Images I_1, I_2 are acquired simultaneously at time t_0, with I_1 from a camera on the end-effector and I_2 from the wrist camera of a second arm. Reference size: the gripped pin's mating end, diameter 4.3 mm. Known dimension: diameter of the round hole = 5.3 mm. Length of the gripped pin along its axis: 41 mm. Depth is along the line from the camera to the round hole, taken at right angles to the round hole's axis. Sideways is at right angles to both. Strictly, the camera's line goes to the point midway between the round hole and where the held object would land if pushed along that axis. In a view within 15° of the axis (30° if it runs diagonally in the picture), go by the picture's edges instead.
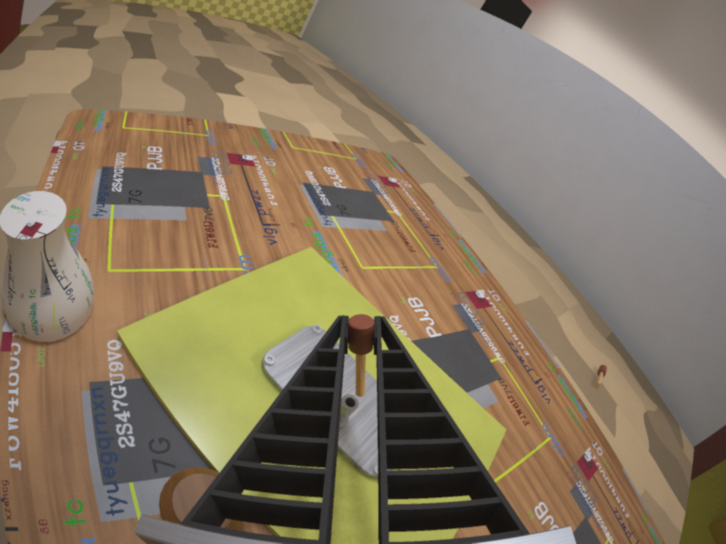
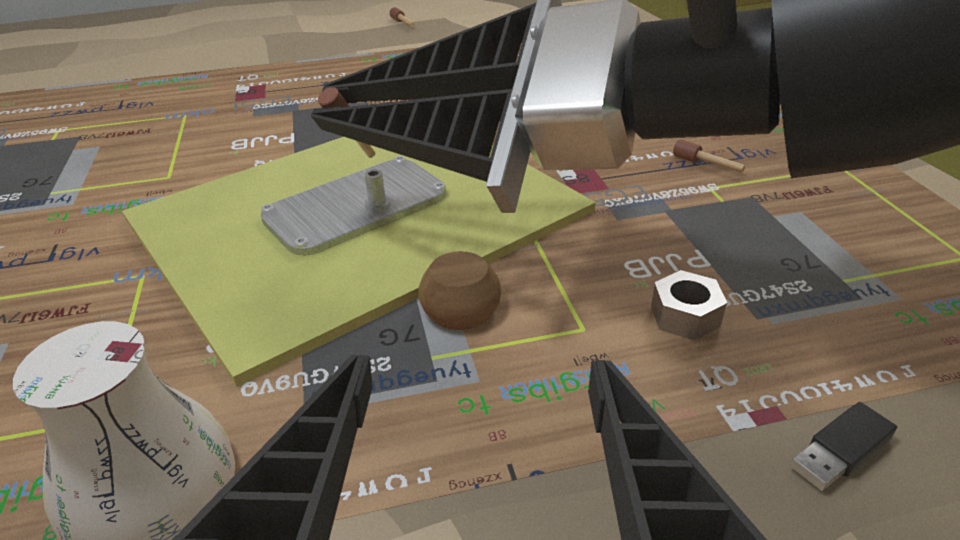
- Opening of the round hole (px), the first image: (350, 402)
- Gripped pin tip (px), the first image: (360, 393)
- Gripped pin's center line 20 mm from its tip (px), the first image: (360, 361)
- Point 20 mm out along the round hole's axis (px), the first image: (369, 382)
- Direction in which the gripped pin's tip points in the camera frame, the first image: [-0.01, 0.88, 0.47]
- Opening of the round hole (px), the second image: (373, 173)
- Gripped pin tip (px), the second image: (371, 154)
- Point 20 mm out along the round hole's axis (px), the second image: (368, 136)
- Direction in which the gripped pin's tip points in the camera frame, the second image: [0.34, 0.48, 0.81]
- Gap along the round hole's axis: 10.0 mm
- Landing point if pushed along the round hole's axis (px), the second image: (374, 173)
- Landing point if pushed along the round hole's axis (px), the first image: (351, 403)
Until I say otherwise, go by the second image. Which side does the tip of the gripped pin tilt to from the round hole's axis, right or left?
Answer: Right
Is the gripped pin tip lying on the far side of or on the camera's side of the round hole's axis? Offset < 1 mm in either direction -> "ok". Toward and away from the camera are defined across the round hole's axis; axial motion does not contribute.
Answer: ok
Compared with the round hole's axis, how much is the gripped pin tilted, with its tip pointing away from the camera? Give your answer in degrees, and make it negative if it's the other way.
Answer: 17
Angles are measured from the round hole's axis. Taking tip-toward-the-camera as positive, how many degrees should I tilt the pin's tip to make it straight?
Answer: 17 degrees
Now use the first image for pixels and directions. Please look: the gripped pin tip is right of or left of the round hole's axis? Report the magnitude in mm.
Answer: 0.6 mm right
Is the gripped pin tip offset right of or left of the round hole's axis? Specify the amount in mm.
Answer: 0.6 mm right
